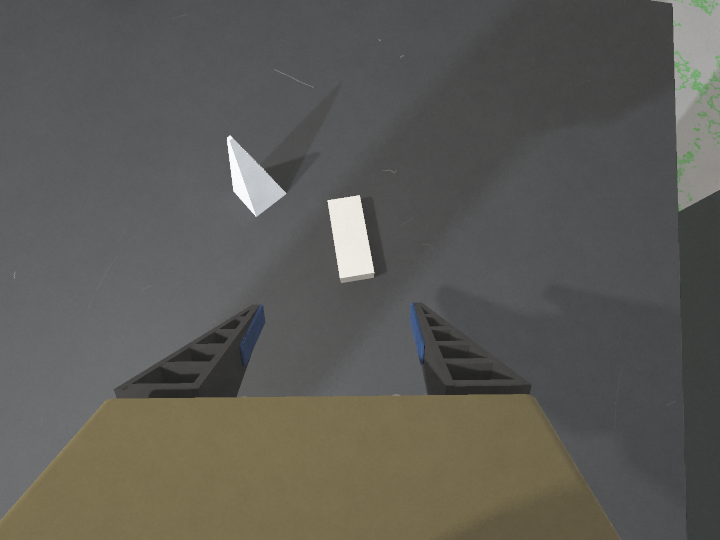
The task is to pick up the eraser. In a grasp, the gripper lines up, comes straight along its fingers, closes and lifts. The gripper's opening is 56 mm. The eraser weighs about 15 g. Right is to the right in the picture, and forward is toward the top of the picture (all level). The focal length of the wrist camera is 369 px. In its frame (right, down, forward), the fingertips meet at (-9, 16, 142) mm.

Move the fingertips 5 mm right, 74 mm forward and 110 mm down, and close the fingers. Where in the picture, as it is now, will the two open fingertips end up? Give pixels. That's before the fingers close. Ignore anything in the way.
(317, 238) and (394, 236)

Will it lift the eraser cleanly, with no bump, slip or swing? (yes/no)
yes
